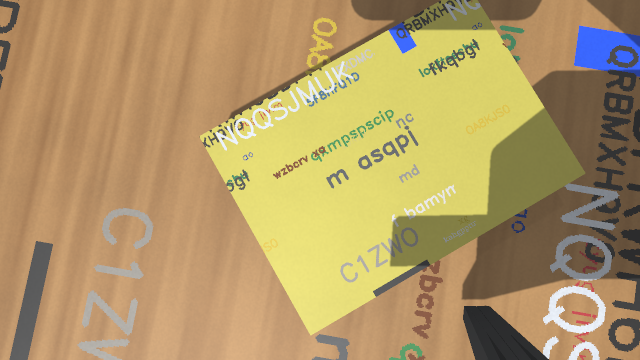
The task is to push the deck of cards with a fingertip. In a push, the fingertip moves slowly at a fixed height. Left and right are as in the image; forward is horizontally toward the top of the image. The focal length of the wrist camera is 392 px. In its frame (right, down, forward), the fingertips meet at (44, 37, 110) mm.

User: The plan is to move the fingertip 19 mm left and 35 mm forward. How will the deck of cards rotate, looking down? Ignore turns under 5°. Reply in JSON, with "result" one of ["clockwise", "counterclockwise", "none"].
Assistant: {"result": "none"}

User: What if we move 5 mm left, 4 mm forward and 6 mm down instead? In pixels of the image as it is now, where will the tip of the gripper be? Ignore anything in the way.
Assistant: (450, 292)
